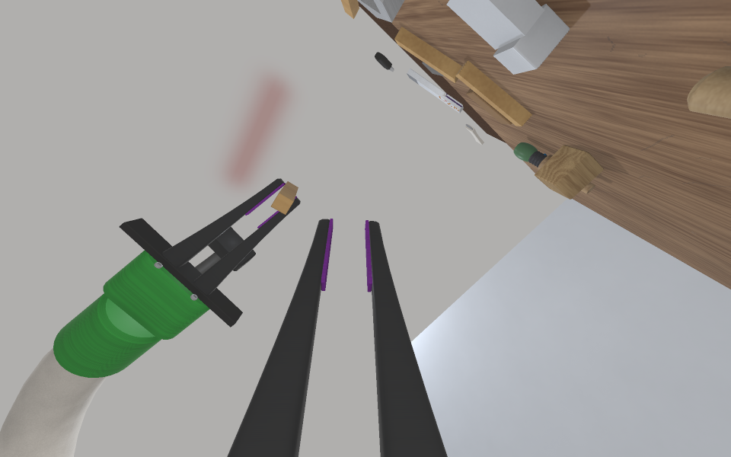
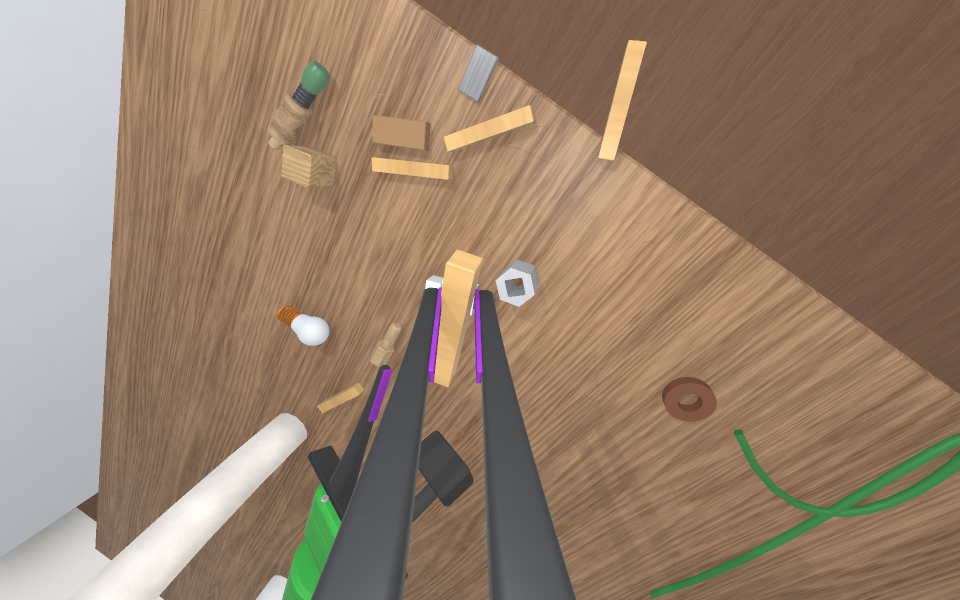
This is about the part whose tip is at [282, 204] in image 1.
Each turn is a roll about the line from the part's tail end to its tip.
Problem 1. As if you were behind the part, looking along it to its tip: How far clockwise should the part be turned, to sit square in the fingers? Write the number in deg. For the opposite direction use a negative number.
-19
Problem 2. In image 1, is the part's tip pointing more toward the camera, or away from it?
Toward
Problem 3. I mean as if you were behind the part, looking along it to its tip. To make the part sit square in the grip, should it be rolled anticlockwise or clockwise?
Anticlockwise
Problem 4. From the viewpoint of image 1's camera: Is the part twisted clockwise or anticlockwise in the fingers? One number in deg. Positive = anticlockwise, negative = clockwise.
19
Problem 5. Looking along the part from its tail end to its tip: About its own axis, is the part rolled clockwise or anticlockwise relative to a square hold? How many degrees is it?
19° clockwise
